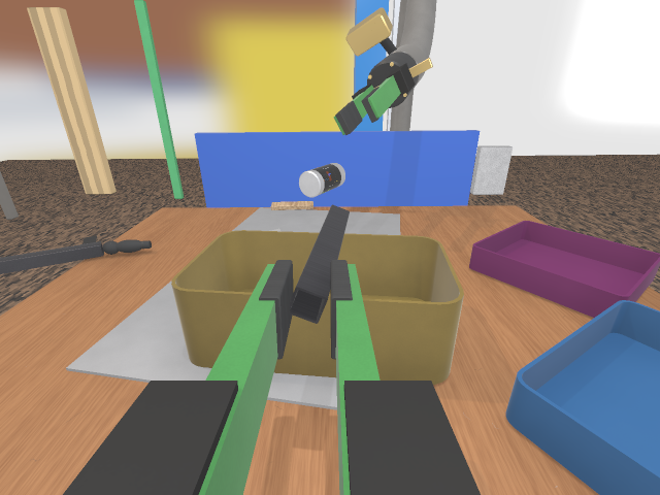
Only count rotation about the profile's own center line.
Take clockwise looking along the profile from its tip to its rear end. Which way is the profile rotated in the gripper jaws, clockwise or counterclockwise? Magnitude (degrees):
Counterclockwise, 19.4 degrees

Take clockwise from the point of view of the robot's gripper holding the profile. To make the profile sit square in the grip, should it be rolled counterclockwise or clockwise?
Counterclockwise

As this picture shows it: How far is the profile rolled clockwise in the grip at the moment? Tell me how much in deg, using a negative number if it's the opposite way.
19.4

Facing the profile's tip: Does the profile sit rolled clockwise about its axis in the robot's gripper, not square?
No
